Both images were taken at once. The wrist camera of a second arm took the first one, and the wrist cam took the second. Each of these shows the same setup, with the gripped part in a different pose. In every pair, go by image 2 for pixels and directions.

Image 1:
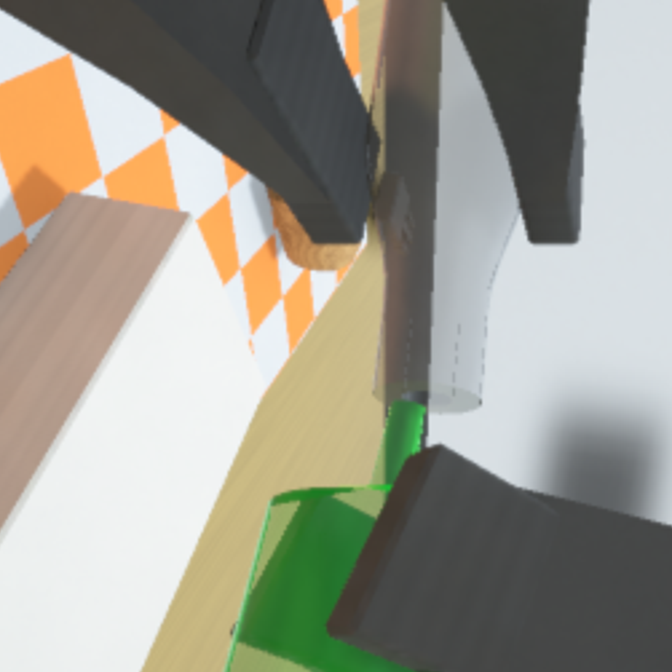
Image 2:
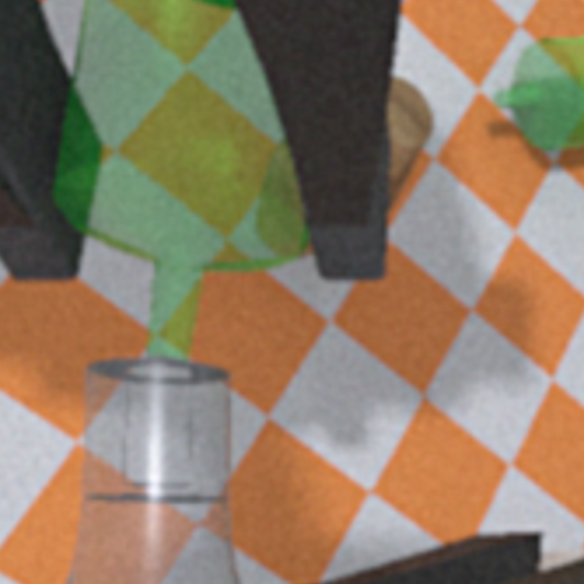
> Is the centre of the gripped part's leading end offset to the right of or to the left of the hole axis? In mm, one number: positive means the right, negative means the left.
0.5
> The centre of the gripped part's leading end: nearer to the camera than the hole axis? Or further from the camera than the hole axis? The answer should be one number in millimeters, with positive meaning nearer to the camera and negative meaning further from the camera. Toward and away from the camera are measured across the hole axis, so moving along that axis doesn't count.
-1.9
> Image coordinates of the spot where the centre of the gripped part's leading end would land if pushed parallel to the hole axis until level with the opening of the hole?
[166, 376]

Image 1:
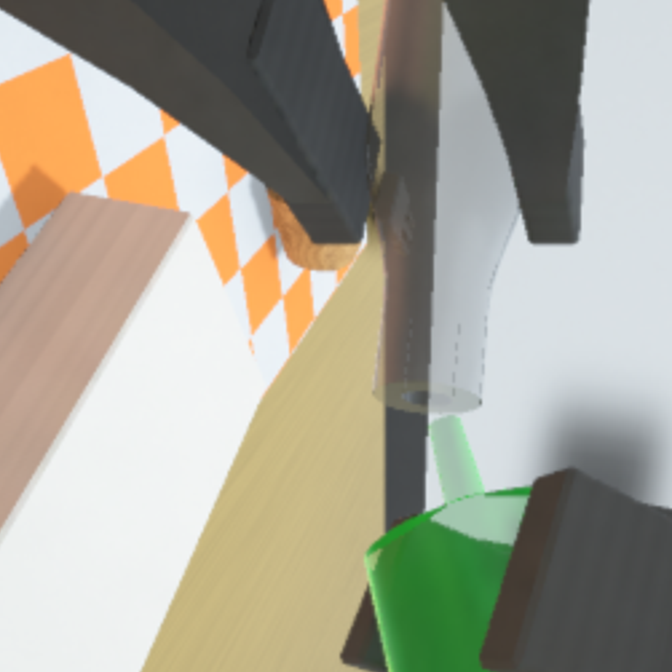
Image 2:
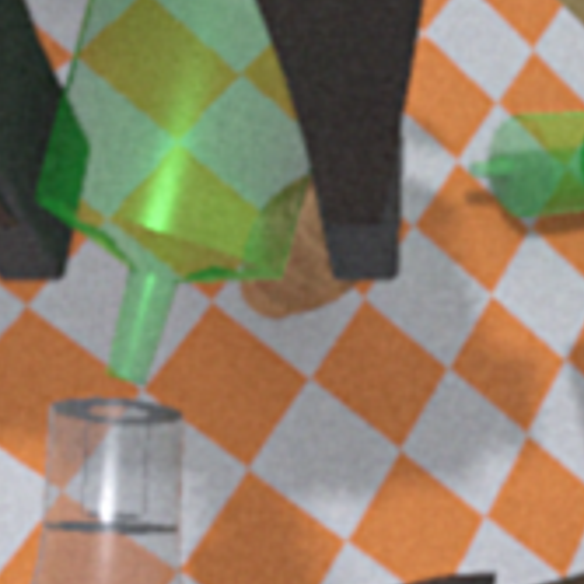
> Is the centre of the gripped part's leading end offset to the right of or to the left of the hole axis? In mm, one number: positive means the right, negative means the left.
0.4
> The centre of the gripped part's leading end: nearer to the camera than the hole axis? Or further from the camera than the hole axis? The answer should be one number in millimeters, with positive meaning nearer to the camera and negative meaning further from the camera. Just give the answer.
1.8
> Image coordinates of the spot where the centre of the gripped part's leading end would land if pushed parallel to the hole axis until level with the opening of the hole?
[124, 408]

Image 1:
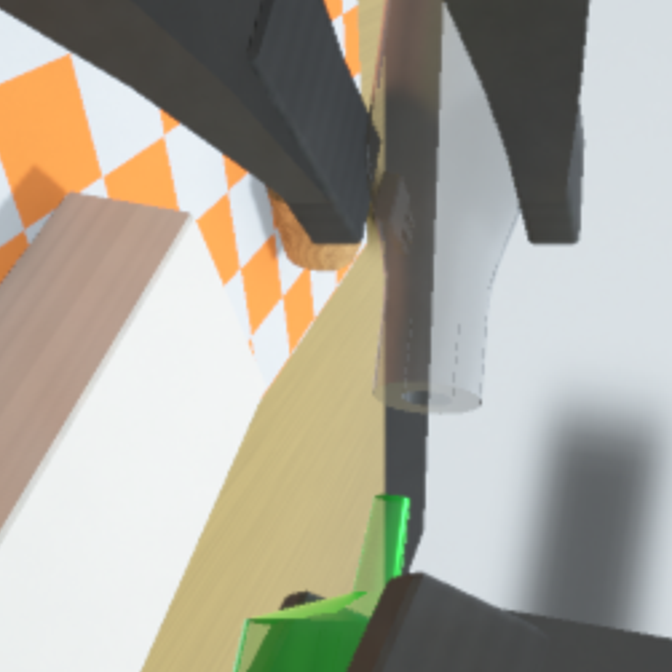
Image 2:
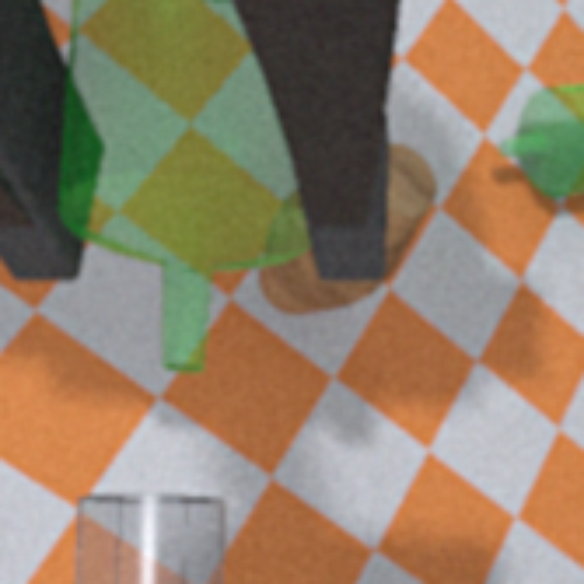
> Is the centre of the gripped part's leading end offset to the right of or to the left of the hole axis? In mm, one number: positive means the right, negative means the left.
2.1
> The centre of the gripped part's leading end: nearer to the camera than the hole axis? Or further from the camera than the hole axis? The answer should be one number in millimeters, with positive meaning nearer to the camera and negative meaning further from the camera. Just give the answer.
-2.6
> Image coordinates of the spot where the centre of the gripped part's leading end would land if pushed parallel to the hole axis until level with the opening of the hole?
[180, 501]

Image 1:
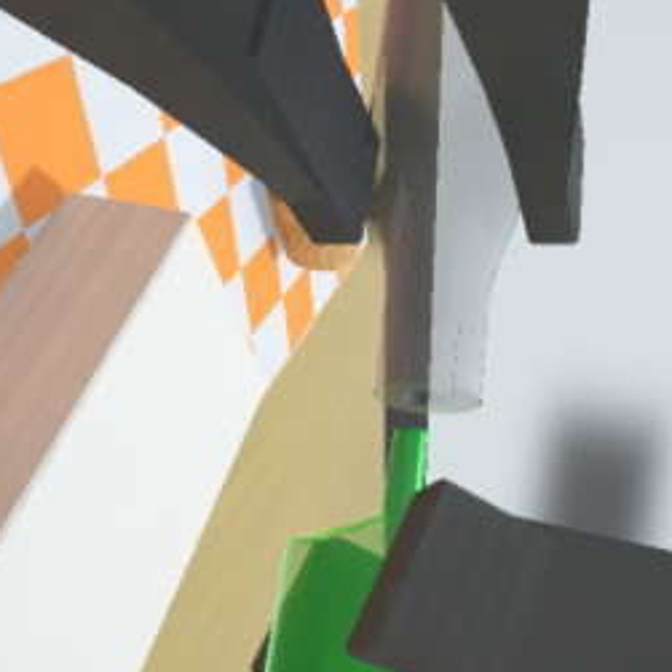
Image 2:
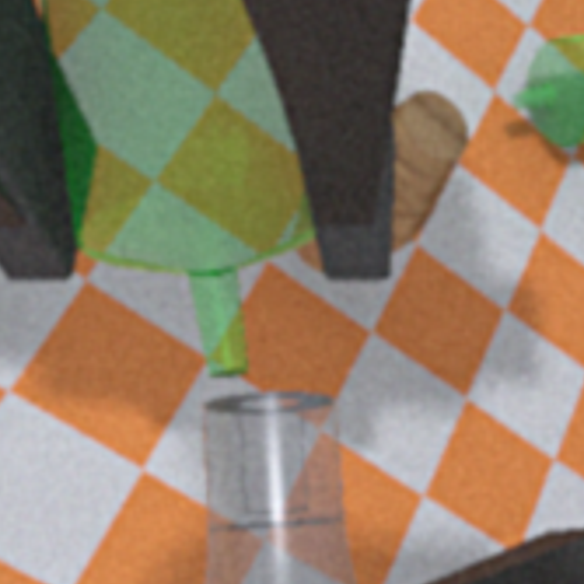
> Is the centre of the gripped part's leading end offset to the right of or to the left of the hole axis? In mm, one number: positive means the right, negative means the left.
-3.1
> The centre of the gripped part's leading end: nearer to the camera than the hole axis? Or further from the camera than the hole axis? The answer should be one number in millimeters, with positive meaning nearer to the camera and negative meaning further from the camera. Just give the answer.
-0.8
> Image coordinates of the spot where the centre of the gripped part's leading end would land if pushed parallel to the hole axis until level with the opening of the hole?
[231, 406]
